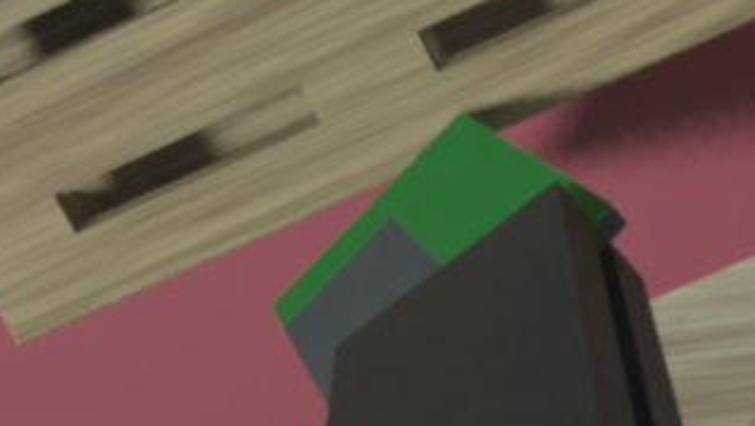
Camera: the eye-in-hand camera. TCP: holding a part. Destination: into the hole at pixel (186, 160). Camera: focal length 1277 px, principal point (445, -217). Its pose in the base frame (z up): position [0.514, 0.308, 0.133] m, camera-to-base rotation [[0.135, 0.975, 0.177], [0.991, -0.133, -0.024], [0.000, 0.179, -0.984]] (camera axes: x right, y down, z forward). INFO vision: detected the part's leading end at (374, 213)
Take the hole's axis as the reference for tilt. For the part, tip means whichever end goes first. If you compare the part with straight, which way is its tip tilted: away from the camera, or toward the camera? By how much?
Away from the camera, 17.1 degrees
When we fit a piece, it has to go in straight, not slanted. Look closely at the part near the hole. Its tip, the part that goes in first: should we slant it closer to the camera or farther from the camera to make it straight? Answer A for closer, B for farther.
A
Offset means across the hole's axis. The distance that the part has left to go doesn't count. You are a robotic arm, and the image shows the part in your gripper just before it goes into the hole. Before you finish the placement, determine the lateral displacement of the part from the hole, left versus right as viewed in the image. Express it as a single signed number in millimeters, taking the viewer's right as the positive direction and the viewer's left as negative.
+18.3 mm
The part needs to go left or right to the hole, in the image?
Left
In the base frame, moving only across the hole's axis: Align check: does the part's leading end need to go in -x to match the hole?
Yes
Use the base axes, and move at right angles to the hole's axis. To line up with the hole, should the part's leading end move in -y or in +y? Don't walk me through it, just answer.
-y
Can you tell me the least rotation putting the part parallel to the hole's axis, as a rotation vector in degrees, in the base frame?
[21, 9, 0]
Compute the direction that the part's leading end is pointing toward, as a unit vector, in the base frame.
[0.16, -0.35, -0.92]
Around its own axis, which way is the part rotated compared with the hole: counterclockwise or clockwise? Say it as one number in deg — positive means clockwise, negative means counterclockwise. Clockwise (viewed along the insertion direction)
-14.0
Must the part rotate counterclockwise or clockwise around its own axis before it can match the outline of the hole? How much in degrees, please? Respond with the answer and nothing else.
Clockwise, 14.0°
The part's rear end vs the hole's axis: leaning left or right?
Right
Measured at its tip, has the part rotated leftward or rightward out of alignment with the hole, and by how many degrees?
Leftward, 15.2°
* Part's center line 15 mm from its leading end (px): (425, 265)
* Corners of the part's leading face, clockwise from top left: (459, 111), (473, 126), (285, 320), (270, 305)
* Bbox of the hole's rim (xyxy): [53, 84, 321, 234]
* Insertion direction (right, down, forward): [0.00, -0.18, 0.98]
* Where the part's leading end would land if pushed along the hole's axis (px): (377, 188)
